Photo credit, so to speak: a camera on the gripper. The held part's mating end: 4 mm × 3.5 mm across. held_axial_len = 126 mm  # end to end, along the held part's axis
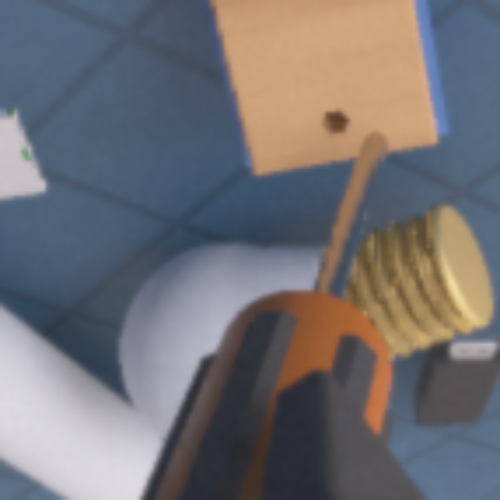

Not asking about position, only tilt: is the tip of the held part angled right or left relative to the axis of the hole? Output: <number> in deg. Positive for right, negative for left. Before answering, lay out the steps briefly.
Tip at x=376, y=141
50 mm back along its center line: x=333, y=274
If it were straight, that would be at x=389, y=316
The difference has a component of 53.9 px left
At about 7.76 px/mm, that's 53.9 / 7.76 = 6.9 mm
Its back end leans asin(6.9 / 50) = 8° that way, so its tip points right
Answer: 8
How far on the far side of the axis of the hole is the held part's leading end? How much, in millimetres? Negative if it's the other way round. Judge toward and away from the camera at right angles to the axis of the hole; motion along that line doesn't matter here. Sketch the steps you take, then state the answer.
Tip at x=376, y=141, hole at x=335, y=122
Gap along the axis ≈ 5.4 mm
Pushed straight in, it lands at x=375, y=126
Its miss has a component of 6.7 px farther from the camera
Scale that way ≈ 5.46 px/mm
Offset = 6.7 / 5.46 = 1.2 mm
Answer: 1.2
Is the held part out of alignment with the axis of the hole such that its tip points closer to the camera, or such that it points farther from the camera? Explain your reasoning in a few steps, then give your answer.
Tip at x=376, y=141
50 mm back along its center line: x=333, y=274
If it were straight, that would be at x=389, y=316
The difference has a component of 41.2 px closer to the camera
At about 6.47 px/mm, that's 41.2 / 6.47 = 6.4 mm
Its back end leans asin(6.4 / 50) = 7° that way, so its tip points farther from the camera
Answer: farther
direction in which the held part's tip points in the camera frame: [0.10, -0.54, 0.84]
